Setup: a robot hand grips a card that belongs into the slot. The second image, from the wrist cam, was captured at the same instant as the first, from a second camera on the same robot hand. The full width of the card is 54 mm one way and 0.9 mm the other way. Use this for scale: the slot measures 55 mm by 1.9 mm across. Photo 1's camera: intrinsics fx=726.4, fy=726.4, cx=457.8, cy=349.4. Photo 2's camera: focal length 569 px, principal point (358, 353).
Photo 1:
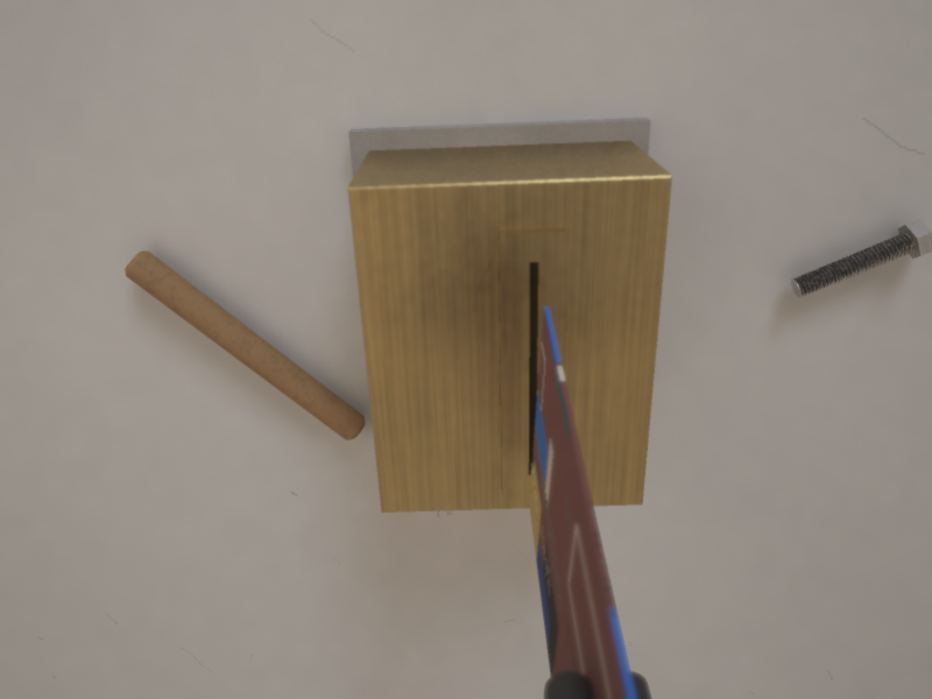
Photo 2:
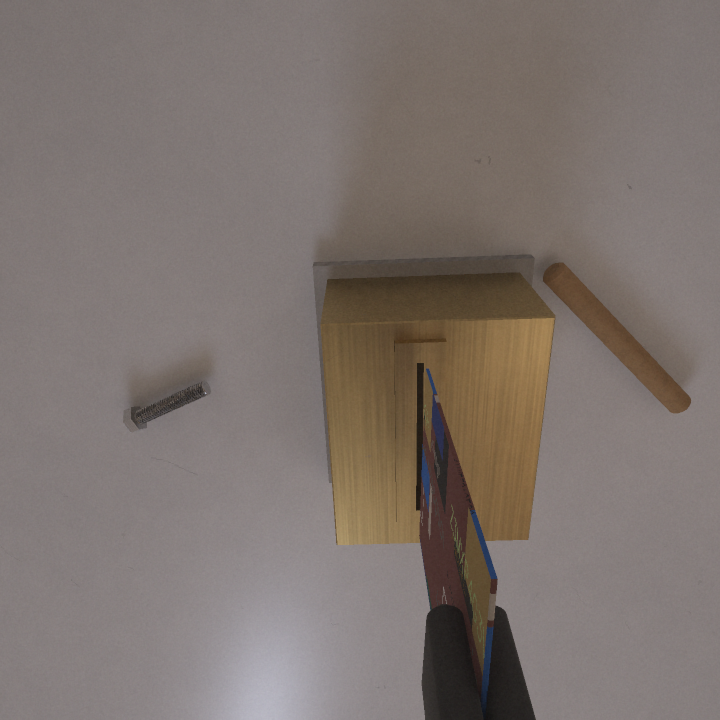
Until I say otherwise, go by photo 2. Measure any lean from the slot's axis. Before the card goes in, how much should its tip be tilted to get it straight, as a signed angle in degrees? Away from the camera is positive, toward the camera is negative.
-8°

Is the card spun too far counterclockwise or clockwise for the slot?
Clockwise

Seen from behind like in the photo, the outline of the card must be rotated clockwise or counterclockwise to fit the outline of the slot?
counterclockwise

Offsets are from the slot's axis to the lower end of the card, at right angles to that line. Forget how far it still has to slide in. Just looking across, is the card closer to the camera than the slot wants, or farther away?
closer

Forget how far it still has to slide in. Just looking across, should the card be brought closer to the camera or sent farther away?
farther away
